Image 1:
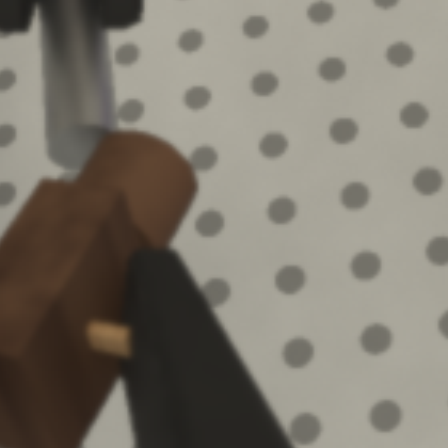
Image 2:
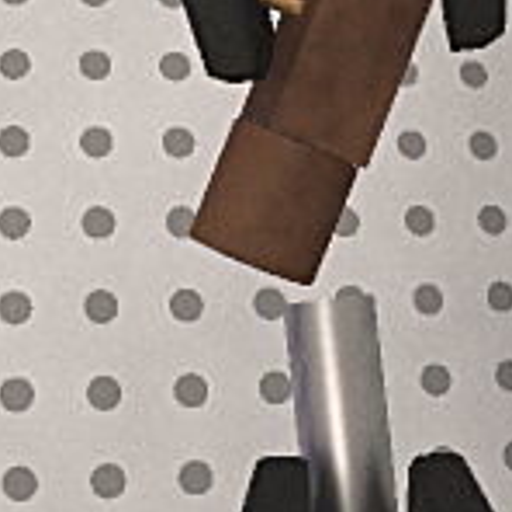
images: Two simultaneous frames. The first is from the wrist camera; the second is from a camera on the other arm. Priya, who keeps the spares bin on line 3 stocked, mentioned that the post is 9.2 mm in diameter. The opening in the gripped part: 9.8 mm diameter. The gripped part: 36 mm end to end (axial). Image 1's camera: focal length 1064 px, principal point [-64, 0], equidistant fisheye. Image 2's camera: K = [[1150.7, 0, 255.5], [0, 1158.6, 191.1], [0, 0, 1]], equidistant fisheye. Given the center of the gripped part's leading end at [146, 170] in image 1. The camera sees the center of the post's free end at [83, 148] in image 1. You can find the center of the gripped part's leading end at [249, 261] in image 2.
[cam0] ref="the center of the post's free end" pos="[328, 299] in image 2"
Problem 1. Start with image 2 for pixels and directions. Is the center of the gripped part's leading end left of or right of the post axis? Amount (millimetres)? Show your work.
Leading end at [249, 261], post at [328, 299]
Gap along the axis ≈ 4.7 mm
Pushed straight on, it lands at [255, 308]
Its miss has a component of 73.5 px left
Scale that way ≈ 10.12 px/mm
Offset = 73.5 / 10.12 = 7.3 mm
Answer: left, 7.3 mm
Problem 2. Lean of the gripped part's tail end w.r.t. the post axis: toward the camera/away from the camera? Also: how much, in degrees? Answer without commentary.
toward, 7°
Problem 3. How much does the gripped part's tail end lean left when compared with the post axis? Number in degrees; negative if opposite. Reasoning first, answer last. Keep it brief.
Leading end at [249, 261]
20 mm back along its center line: [325, 72]
If it were straight, that would be at [228, 63]
The difference has a component of 95.6 px right
At about 9.98 px/mm, that's 95.6 / 9.98 = 9.6 mm
Its tail end leans asin(9.6 / 20) = 29° that way, so its leading end points left
Answer: -29
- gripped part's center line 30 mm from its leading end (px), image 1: [28, 364]
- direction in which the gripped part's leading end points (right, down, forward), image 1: [0.52, -0.56, 0.65]
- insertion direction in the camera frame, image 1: [0.03, -0.69, 0.73]
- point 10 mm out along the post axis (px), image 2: [316, 199]
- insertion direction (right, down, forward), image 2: [0.11, 0.99, -0.12]
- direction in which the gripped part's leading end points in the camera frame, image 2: [-0.38, 0.93, 0.01]
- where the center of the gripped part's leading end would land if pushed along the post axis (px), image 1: [142, 140]
